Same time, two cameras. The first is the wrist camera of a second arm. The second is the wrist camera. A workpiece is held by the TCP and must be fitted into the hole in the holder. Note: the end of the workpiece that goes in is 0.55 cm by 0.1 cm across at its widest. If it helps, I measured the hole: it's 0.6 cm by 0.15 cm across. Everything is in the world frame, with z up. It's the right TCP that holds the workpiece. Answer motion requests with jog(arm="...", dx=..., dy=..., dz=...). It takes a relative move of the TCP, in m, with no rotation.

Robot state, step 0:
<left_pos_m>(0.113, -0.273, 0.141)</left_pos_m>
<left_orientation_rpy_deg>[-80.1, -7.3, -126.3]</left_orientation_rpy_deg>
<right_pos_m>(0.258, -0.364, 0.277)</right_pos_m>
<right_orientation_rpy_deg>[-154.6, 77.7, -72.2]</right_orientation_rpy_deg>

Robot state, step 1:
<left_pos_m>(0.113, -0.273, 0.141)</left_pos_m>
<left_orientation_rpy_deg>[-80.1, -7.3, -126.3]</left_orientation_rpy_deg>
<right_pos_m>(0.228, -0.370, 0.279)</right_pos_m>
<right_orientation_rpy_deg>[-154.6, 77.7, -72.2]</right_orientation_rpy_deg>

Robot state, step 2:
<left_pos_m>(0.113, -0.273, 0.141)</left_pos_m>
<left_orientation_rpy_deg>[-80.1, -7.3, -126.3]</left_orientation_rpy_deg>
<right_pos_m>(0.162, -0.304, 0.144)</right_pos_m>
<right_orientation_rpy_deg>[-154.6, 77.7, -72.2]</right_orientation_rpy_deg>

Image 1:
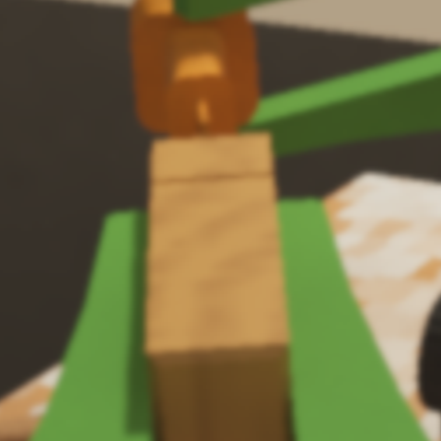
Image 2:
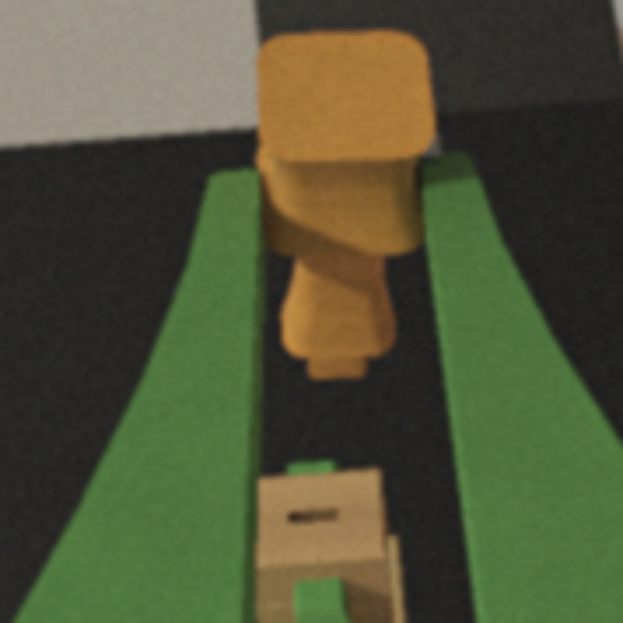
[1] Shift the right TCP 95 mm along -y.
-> jog(arm="right", dx=0.000, dy=-0.095, dz=0.000)
